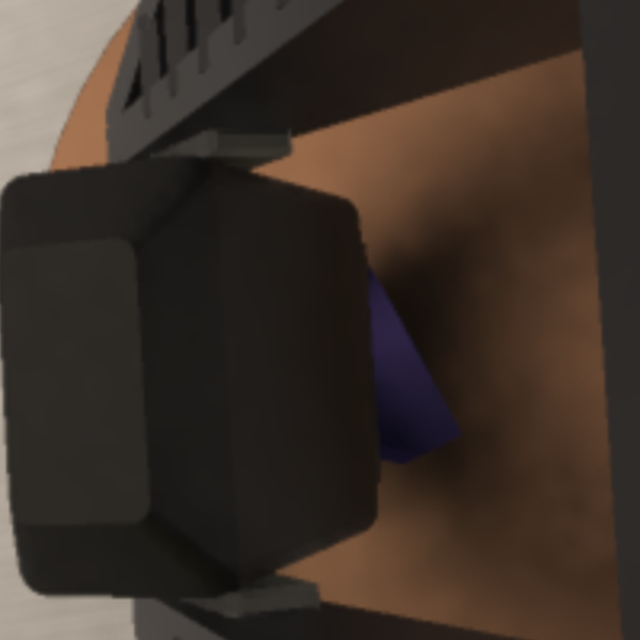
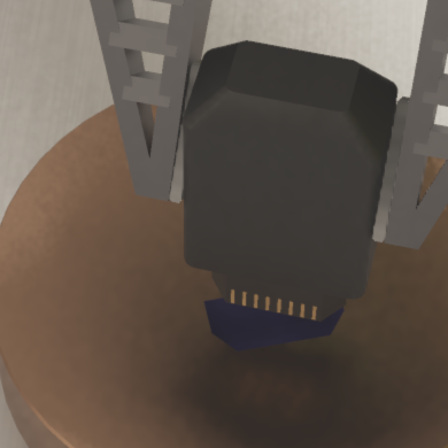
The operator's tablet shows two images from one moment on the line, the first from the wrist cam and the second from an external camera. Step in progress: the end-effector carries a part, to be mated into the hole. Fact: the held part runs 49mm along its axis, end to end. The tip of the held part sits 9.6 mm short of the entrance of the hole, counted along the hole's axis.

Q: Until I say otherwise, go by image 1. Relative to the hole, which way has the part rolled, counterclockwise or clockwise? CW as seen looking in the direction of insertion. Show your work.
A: Across its tip, its midline runs from [313, 247] to [327, 483]
Matched to the hole, that would run from [266, 263] to [376, 470]
So it's rolled about 25° clockwise
Answer: clockwise
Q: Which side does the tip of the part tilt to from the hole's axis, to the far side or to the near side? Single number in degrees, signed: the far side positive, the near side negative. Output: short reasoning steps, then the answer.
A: Tip at [320, 365]
30 mm back along its center line: [193, 374]
If it were straight, that would be at [193, 372]
The difference has a component of 0.8 px to the near side
At about 13.07 px/mm, that's 0.8 / 13.07 = 0.1 mm
Its rear end leans asin(0.1 / 30) = 0° that way
Answer: 0
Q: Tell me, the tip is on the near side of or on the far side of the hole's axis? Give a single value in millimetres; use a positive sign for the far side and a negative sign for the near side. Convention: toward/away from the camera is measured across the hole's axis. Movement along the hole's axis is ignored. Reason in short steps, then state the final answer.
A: Image 1: tip at [320, 365], hole at [359, 358]
Image 2: tip at [279, 286], hole at [276, 316]
Let g be the gap along the axis, d the offset away from image 1's camera, and s the offset downward in image 1
s ≈ 0.4 mm
In image 1 it looks 3.4 mm out along the axis: 0.27 g + 0.96 d = 3.4
In image 2 it looks 4.5 mm out along the axis: 0.56 g - 0.82 d - 0.15 s = 4.5
Solving: g = 9.4 mm, d = 0.9 mm
Answer: 0.9
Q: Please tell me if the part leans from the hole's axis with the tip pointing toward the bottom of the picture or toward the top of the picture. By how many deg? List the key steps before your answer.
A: Tip at [320, 365]
30 mm back along its center line: [193, 374]
If it were straight, that would be at [193, 372]
The difference has a component of 1.7 px toward the bottom of the picture
At about 14.09 px/mm, that's 1.7 / 14.09 = 0.1 mm
Its rear end leans asin(0.1 / 30) = 0° that way
Answer: 0 deg
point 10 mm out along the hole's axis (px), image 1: [327, 360]
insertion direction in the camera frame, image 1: [0.44, 0.00, 0.90]
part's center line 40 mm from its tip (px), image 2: [290, 120]
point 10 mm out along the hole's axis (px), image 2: [278, 280]
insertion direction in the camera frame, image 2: [0.01, 0.59, 0.80]
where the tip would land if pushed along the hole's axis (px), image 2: [278, 321]
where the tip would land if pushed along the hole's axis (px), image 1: [350, 363]
